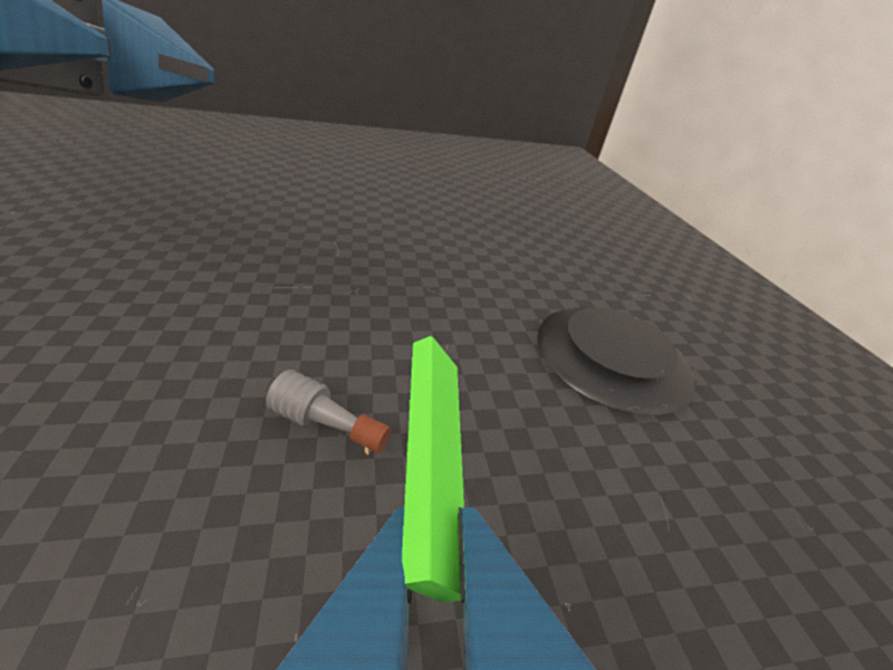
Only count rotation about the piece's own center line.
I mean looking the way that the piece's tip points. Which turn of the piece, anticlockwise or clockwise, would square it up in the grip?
Clockwise
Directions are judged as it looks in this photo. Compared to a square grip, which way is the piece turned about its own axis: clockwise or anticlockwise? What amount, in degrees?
Anticlockwise, 29°
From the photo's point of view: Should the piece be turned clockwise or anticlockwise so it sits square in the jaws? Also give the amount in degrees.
Clockwise, 29°
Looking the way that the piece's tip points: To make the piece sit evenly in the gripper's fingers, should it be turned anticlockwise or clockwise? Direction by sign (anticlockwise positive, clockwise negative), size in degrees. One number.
-29
